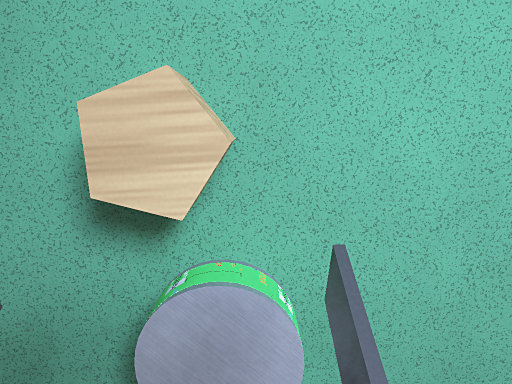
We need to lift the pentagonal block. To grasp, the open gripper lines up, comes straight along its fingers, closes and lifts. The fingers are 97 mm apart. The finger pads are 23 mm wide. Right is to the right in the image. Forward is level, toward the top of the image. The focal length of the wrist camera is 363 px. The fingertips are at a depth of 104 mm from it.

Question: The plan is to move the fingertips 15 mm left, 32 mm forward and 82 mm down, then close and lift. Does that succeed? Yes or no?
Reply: Yes

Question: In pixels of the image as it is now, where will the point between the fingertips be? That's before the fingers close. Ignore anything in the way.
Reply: (167, 146)

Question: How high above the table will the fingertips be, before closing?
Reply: 18 mm

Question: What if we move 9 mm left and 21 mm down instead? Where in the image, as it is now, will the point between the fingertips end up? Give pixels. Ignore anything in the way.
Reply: (146, 251)
